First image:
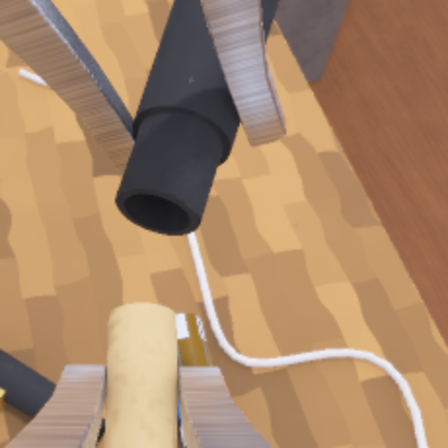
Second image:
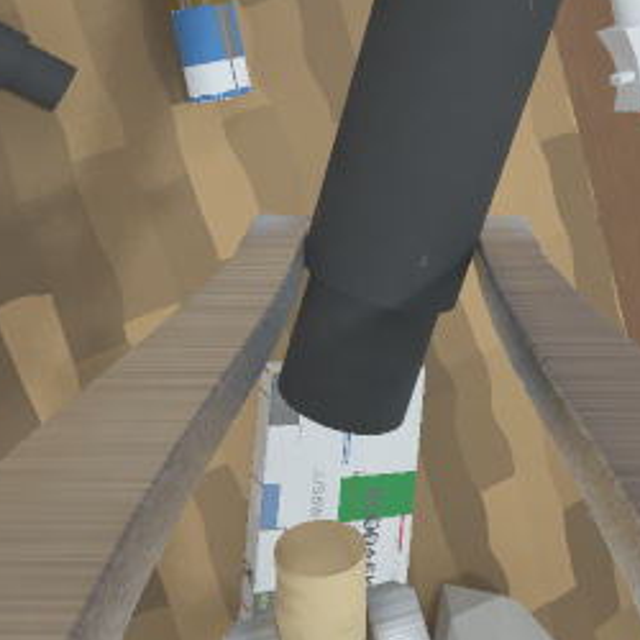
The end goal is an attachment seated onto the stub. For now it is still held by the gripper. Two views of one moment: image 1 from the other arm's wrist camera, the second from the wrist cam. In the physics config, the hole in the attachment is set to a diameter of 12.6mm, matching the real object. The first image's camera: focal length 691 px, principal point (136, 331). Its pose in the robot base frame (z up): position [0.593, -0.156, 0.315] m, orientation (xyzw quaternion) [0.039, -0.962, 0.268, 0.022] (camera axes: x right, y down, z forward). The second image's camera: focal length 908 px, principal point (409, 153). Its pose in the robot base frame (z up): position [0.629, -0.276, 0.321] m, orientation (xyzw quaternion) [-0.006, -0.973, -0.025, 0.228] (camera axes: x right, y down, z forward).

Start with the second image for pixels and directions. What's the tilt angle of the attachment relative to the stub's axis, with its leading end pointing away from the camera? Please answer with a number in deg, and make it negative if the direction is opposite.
-1
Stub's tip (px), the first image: (142, 317)
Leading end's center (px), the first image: (156, 213)
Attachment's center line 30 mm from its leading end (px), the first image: (200, 81)
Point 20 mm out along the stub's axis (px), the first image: (144, 217)
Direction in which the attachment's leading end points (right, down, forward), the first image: [-0.29, 0.91, -0.30]
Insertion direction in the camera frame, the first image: [-0.02, 0.92, -0.39]
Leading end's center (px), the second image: (340, 400)
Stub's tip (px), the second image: (320, 547)
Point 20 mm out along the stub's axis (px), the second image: (319, 401)
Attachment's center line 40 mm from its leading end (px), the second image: (438, 89)
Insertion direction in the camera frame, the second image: [-0.01, 0.98, 0.20]
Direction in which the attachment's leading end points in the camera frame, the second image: [-0.30, 0.94, 0.16]
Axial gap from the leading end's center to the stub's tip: 20.2 mm
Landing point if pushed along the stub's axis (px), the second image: (341, 547)
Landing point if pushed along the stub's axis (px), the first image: (156, 314)
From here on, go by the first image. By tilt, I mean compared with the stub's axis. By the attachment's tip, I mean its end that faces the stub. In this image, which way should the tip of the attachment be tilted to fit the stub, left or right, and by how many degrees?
Right, 16 degrees
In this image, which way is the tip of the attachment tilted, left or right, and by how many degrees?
Left, 16 degrees
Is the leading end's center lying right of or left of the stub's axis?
Right
